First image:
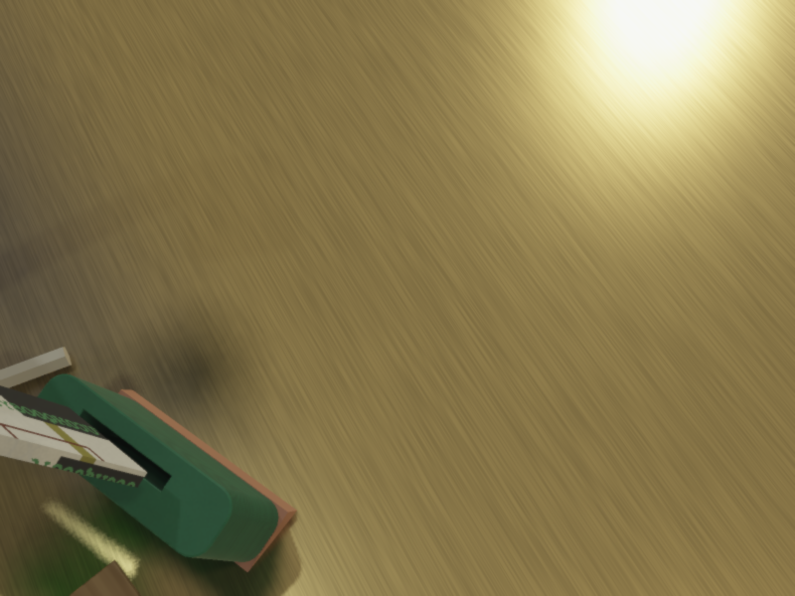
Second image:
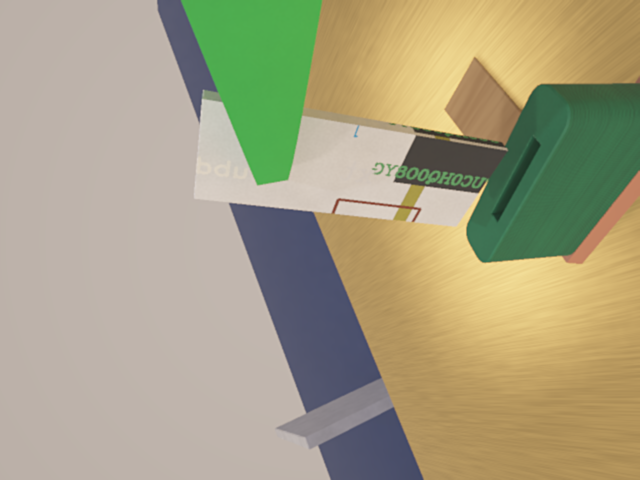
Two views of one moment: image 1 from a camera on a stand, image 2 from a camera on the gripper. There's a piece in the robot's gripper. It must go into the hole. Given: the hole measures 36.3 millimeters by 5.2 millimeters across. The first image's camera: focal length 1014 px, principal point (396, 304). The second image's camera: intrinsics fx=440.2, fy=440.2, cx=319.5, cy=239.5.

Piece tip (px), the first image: (102, 446)
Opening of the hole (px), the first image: (121, 449)
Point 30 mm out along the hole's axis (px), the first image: (68, 433)
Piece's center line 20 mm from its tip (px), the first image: (54, 432)
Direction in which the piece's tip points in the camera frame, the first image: [0.38, 0.30, 0.87]
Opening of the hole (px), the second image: (513, 182)
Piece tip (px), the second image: (478, 187)
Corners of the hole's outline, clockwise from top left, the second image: (532, 135), (540, 144), (497, 222), (491, 213)
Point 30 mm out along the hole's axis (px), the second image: (437, 186)
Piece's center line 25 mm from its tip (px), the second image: (416, 178)
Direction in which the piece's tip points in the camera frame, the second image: [0.96, 0.08, 0.28]
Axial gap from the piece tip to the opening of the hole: 13.5 mm
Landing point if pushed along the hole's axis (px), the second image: (511, 185)
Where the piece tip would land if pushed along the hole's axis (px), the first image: (125, 452)

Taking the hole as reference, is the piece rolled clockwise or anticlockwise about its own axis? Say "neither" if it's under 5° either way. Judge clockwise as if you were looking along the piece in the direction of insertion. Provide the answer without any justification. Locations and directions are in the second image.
neither

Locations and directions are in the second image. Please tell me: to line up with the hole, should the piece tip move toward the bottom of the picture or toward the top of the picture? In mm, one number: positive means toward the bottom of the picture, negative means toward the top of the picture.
-1.2

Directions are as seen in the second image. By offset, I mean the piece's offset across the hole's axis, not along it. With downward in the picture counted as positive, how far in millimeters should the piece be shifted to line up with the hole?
-1.2 mm

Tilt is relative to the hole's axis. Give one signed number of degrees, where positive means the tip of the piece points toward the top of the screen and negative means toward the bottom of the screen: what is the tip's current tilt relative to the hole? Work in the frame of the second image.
-9

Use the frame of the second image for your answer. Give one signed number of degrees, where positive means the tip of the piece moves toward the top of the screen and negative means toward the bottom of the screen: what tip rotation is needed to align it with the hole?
9

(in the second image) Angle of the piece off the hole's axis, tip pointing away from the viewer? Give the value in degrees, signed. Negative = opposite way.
+4

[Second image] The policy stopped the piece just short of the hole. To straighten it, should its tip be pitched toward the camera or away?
Its tip should be pitched toward the camera.

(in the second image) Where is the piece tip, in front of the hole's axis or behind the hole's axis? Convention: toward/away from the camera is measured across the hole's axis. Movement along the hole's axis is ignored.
Behind

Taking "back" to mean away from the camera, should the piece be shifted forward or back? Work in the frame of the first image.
back

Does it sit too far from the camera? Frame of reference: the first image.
No.
